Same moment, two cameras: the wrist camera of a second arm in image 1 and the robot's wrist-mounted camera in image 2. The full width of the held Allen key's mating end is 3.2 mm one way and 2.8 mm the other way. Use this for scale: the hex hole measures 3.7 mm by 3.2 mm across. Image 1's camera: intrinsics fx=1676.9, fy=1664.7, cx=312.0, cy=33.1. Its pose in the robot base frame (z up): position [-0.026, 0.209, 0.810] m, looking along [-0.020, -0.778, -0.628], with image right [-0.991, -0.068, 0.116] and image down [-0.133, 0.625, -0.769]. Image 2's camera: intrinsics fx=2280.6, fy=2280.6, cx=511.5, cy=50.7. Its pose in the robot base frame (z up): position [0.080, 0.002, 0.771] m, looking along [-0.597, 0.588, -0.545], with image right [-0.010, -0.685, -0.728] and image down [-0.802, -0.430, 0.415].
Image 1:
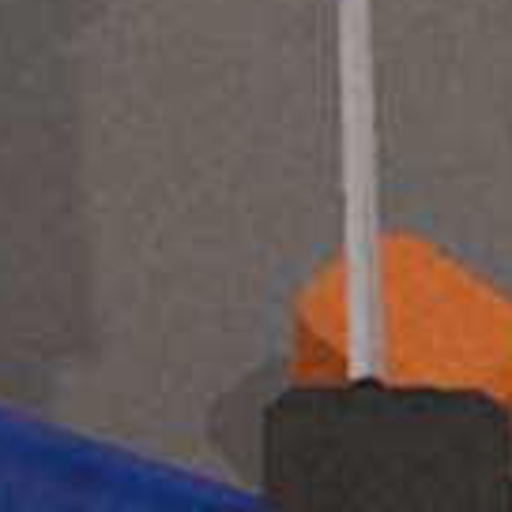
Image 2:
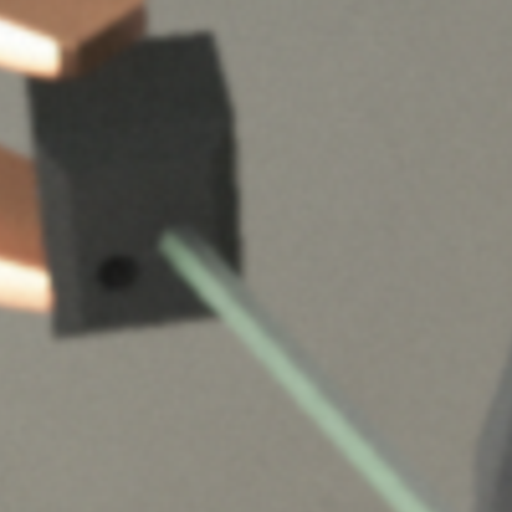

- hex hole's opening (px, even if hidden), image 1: (411, 392)
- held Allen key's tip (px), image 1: (367, 385)
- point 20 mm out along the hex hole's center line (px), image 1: (406, 158)
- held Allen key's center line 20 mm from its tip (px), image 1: (360, 191)
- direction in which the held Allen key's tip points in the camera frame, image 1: [0.01, 0.76, -0.65]
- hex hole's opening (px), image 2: (118, 273)
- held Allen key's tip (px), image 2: (177, 239)
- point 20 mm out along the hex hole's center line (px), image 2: (144, 431)
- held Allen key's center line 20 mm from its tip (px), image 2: (299, 372)
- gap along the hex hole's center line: 1.4 mm
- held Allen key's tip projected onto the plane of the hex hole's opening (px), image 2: (175, 230)
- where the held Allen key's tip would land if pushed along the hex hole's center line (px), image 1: (367, 401)

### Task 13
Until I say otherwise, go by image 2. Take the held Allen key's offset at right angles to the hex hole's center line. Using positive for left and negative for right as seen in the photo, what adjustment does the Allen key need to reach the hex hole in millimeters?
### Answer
+4.9 mm

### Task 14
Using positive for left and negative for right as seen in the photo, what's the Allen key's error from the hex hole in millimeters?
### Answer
-4.9 mm

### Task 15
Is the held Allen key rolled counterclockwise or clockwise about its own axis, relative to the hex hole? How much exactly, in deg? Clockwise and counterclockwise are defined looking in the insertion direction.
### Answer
Hard to tell from this view: somewhere between 17 deg clockwise and 13 deg counterclockwise. A closer look or another angle would help.

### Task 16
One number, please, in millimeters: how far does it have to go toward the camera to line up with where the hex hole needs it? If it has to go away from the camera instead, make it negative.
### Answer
-3.0 mm

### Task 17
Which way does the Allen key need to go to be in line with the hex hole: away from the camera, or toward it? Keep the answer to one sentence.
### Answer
It needs to go away from the camera.

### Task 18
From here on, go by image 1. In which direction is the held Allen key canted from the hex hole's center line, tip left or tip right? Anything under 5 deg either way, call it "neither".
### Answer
neither

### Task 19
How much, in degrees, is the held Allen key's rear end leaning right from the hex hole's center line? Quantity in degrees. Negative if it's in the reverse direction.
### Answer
-1

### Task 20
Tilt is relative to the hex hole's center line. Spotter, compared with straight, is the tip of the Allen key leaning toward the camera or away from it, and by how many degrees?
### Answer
Toward the camera, 19°
